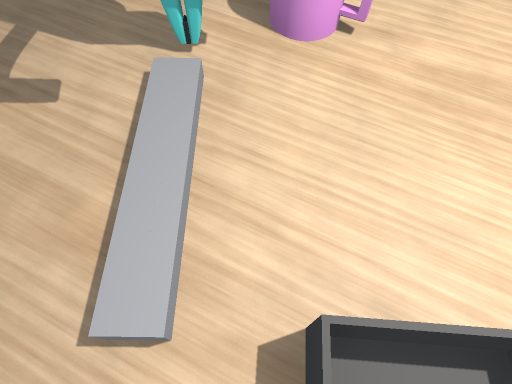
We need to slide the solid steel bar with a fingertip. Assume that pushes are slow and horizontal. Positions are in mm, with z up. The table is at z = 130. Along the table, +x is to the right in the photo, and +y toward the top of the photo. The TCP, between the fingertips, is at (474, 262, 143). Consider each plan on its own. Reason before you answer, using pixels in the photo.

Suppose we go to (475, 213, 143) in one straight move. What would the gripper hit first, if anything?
Path of the gripper's tip: (189, 40) to (186, 74)
Height above the table: 13 mm to 13 mm
After 31 mm, a finger hits the solid steel bar at (175, 57).
Answer: The solid steel bar

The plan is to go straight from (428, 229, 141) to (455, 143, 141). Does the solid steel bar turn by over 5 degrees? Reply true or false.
Center of mass: (160, 172)
Path: (138, 64) to (153, 135)
The line of the push goes through the center of mass.
The fingertip meets that side 72° from head-on, so it slides along it, and the force ends up left of the center of mass.
That turns it clockwise.
Answer: true

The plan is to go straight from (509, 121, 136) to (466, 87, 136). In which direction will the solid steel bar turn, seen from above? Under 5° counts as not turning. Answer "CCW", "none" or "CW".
Center of mass: (160, 172)
Path: (217, 161) to (159, 197)
Looking along the push, its line passes 15 mm left of the center of mass.
Pushing on the left turns it clockwise.
Answer: CW

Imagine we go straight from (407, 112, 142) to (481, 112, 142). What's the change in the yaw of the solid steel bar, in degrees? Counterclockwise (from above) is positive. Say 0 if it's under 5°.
Center of mass: (160, 172)
Path: (86, 164) to (180, 166)
Looking along the push, its line passes 6 mm left of the center of mass.
Pushing on the left turns it clockwise.
Answer: -16

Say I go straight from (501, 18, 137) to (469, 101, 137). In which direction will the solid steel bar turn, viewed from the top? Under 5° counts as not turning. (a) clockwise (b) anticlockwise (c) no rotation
Center of mass: (160, 172)
Path: (196, 288) to (165, 180)
Looking along the push, its line passes 1 mm right of the center of mass.
The fingertip meets that side 68° from head-on, so it slides along it, and the force ends up left of the center of mass.
That turns it clockwise.
Answer: a

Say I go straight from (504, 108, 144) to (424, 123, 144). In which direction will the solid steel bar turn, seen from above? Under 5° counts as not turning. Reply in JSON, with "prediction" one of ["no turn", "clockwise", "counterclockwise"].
Center of mass: (160, 172)
Path: (209, 169) to (110, 152)
Looking along the push, its line passes 8 mm right of the center of mass.
Pushing on the right turns it counterclockwise.
Answer: {"prediction": "counterclockwise"}

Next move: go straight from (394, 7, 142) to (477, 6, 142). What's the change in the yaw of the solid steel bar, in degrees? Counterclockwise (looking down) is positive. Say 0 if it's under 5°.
Center of mass: (160, 172)
Path: (26, 302) to (155, 304)
Looking along the push, its line passes 100 mm right of the center of mass.
Pushing on the right turns it counterclockwise.
Answer: 17
